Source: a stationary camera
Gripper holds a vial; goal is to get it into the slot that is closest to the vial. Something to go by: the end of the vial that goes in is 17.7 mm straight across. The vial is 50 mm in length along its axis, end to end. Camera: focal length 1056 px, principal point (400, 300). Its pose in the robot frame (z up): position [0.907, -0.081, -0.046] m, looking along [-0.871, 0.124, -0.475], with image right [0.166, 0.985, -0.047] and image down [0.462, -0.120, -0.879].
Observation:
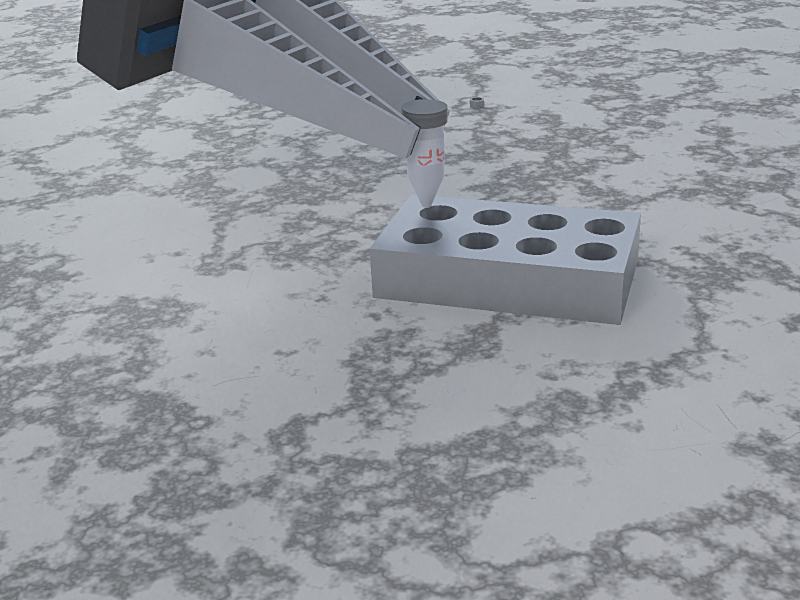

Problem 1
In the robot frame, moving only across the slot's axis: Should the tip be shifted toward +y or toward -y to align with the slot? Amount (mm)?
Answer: 4.8 mm +y
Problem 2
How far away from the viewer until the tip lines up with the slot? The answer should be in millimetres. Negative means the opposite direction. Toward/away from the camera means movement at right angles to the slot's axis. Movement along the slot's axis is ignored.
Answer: -3.6
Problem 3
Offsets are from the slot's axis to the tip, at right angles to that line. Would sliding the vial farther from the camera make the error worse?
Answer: Yes
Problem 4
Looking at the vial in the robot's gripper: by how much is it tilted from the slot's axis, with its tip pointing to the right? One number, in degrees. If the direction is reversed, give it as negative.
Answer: -1
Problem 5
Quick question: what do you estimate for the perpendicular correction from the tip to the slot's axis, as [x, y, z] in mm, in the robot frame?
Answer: [4.5, 4.8, 0.0]
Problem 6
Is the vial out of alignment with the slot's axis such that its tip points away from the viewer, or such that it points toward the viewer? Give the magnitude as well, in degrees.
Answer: 0°
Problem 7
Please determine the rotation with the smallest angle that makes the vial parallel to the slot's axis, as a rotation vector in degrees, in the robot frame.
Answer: [1, 0, 0]
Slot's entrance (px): (438, 212)
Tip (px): (426, 206)
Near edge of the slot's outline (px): (438, 220)
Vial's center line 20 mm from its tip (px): (425, 167)
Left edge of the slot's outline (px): (419, 213)
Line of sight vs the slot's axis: 66°
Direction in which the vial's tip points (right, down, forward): [0.03, 0.88, 0.48]
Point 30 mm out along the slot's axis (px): (436, 153)
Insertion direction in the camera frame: [0.05, 0.88, 0.47]
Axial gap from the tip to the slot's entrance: 2.2 mm
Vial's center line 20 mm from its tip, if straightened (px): (425, 167)
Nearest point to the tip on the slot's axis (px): (438, 208)
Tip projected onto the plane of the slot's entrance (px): (426, 210)
